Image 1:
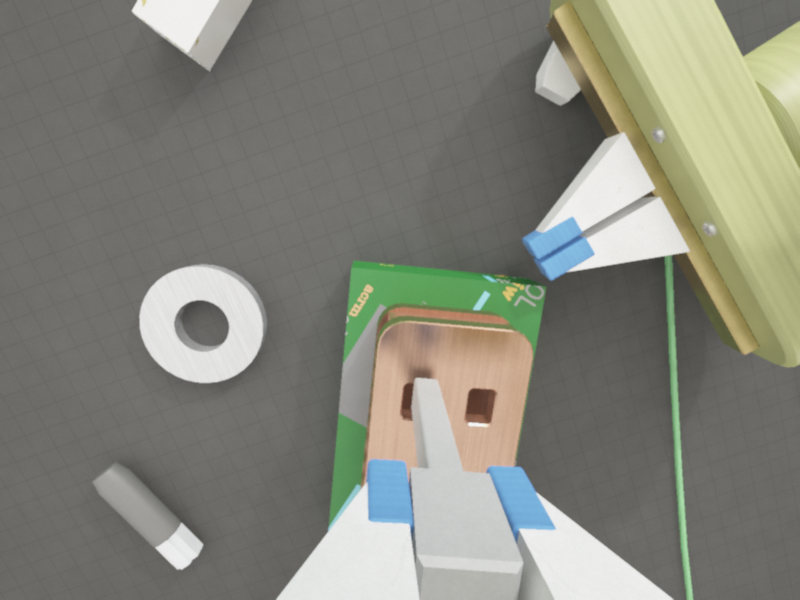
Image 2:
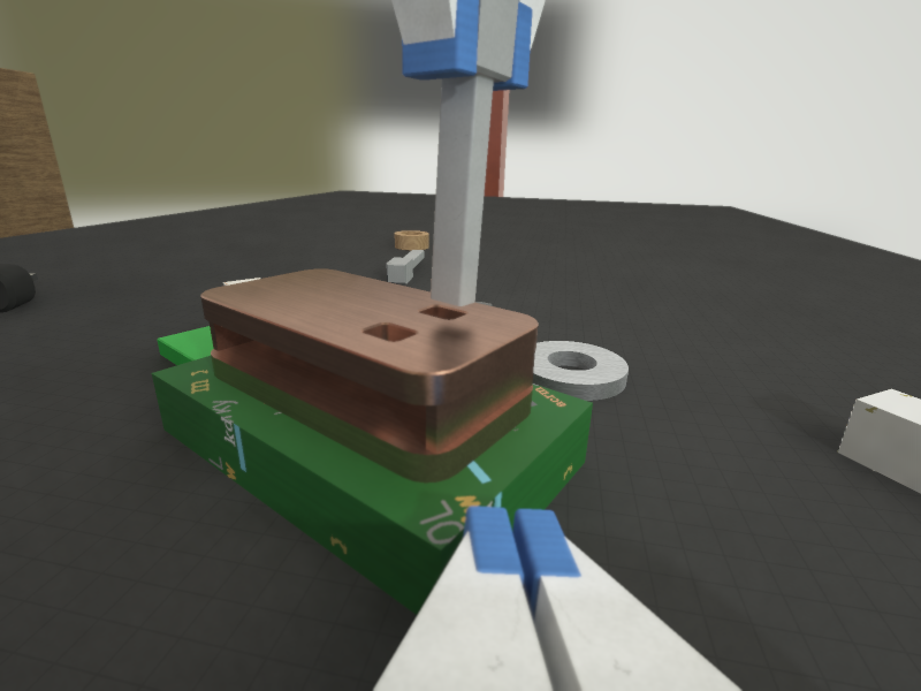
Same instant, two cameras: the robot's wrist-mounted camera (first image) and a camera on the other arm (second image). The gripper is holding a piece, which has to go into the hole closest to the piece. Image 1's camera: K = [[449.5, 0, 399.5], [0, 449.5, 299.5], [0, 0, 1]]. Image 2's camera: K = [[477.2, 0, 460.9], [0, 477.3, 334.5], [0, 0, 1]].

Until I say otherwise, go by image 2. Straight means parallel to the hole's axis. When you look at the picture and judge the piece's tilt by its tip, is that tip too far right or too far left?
The tip is too far left.
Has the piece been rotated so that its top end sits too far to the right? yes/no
yes
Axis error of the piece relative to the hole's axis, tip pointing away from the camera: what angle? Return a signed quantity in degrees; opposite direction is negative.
-1
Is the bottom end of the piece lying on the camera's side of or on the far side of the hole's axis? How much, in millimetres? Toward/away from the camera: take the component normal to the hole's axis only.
camera's side, 4.3 mm
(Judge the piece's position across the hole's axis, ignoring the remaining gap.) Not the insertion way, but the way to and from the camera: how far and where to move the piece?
4.3 mm farther from the camera
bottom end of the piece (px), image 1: [424, 394]
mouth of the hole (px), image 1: [416, 402]
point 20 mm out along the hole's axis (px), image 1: [423, 432]
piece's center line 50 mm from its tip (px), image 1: [441, 487]
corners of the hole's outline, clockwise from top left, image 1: [404, 383], [432, 385], [427, 420], [400, 418]
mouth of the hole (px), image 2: [442, 311]
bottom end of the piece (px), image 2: [452, 300]
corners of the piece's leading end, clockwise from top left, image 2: [428, 298], [445, 294], [476, 301], [460, 306]
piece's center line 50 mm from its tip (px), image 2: [466, 101]
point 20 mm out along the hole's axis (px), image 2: [443, 242]
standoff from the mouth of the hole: 4.8 mm
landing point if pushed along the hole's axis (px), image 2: [452, 316]
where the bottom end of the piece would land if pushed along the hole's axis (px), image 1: [423, 388]
